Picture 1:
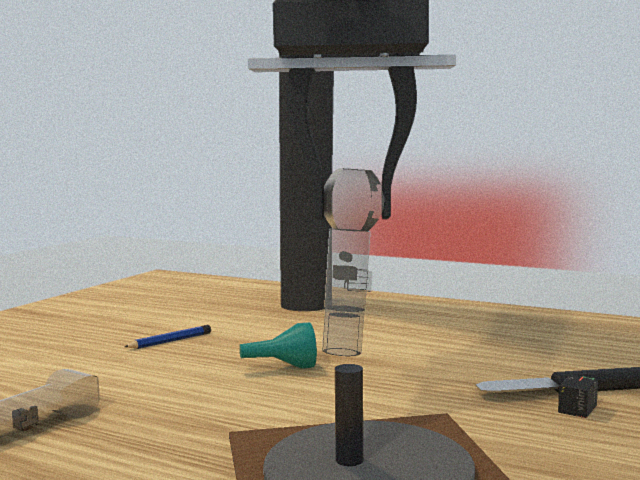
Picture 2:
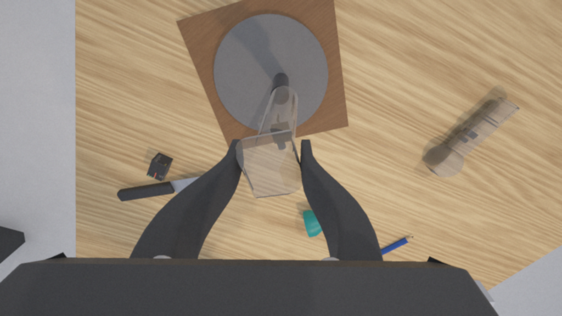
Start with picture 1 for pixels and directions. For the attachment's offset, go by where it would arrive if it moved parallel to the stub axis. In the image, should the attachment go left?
No
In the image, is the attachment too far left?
Yes
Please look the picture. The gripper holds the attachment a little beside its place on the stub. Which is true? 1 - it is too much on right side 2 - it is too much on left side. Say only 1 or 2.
2
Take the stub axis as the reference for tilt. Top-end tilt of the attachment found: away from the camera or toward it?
The top end is tilted 5° away from the camera.
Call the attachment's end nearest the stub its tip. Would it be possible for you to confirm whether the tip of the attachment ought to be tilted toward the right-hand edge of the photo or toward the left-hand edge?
It ought to be tilted toward the right-hand edge.
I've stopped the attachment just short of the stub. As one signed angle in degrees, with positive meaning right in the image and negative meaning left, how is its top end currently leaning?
4°
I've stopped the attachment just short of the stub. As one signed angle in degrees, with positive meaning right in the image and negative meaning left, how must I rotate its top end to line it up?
-4°
